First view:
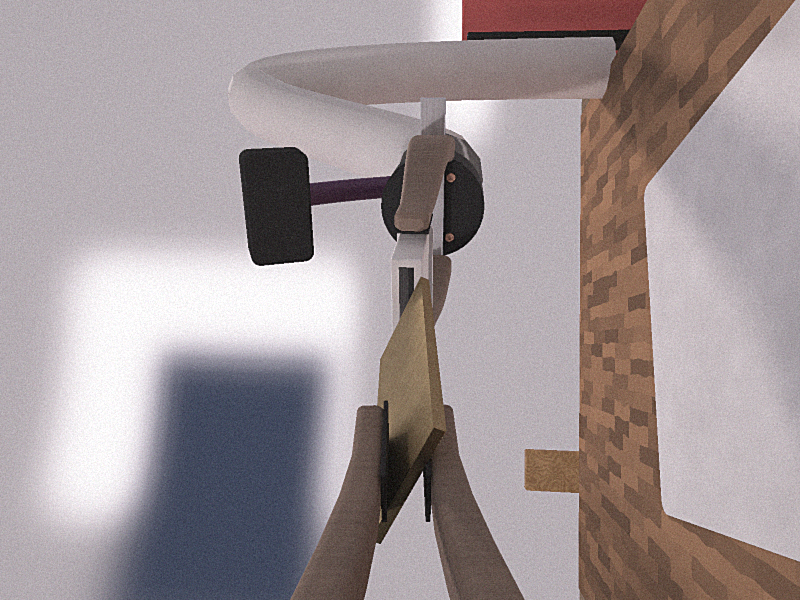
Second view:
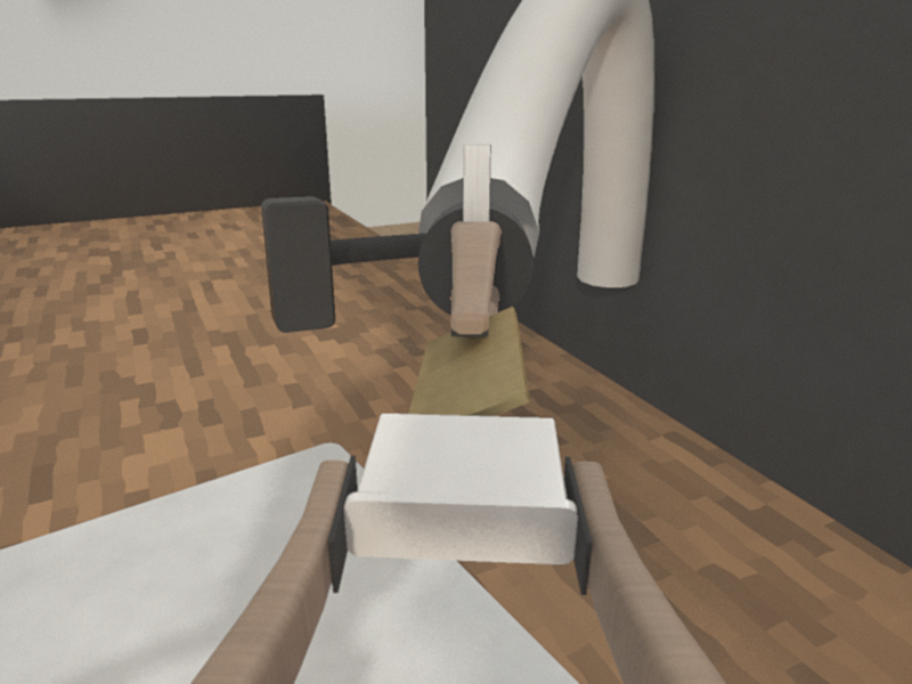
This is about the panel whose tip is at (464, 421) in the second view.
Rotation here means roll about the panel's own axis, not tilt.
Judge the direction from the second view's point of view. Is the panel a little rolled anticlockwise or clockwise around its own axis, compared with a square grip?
anticlockwise

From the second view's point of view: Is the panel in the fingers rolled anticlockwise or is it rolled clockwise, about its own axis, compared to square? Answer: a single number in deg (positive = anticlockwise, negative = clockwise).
24

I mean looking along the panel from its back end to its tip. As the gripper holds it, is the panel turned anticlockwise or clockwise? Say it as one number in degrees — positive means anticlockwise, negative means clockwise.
-24
